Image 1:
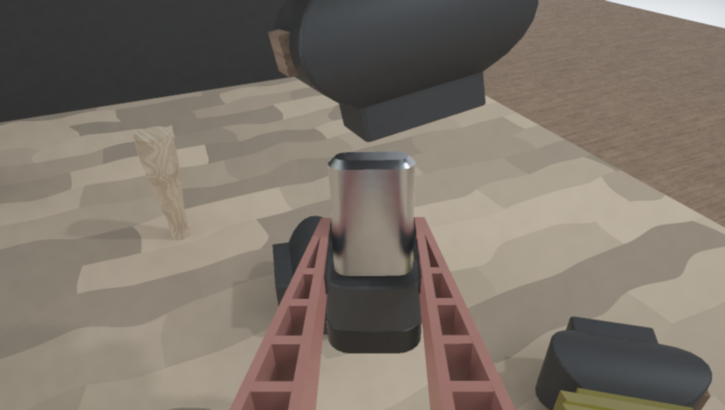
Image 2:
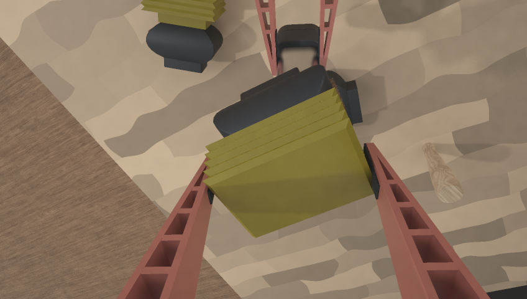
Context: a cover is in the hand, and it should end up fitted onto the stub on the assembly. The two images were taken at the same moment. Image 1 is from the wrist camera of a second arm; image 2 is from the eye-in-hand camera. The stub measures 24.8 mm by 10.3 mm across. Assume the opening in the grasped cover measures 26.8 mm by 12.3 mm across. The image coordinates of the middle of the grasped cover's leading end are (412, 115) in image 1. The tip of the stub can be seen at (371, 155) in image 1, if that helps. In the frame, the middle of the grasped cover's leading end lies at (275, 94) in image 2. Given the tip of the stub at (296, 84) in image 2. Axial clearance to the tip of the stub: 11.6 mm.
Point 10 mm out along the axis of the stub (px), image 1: (370, 121)

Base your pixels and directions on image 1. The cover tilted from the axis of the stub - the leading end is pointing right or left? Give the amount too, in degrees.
Right, 10 degrees

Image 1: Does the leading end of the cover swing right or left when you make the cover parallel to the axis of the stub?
Left

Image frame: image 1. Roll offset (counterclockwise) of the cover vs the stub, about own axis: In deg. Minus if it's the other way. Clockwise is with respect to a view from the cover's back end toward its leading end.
+21

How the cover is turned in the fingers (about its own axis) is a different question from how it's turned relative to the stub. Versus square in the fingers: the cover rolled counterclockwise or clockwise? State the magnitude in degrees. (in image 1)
Counterclockwise, 21 degrees
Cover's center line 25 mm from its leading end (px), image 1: (396, 17)

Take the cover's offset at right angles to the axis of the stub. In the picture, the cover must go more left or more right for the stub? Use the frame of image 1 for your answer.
More left

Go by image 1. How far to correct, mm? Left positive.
11.3 mm
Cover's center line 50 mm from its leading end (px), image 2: (287, 154)
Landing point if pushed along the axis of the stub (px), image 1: (411, 156)
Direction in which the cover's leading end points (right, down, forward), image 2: [-0.08, -0.64, 0.76]
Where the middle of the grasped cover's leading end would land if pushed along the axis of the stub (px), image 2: (276, 83)
